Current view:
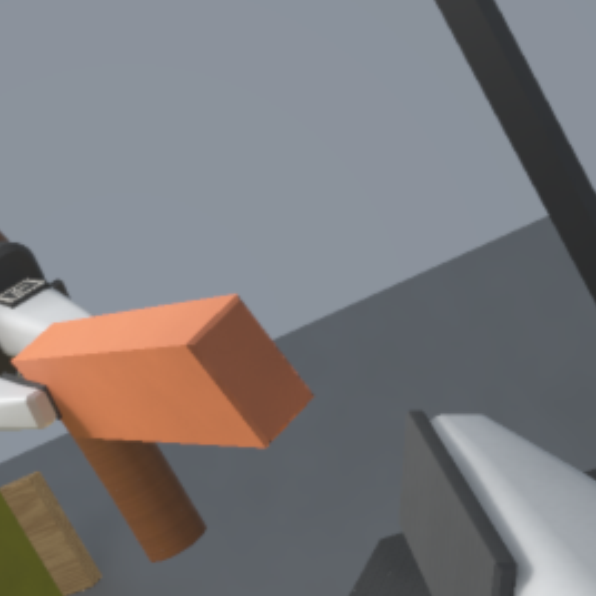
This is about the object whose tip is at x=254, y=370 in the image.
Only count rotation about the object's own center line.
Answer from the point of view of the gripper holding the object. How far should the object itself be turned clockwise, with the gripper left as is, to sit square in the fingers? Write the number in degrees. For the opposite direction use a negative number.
-11
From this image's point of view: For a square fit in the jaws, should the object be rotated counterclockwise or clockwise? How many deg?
clockwise, 11°
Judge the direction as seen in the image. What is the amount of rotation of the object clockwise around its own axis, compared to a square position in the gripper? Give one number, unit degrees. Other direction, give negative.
-11
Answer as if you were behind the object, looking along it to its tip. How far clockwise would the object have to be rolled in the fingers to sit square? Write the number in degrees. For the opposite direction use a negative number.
-11
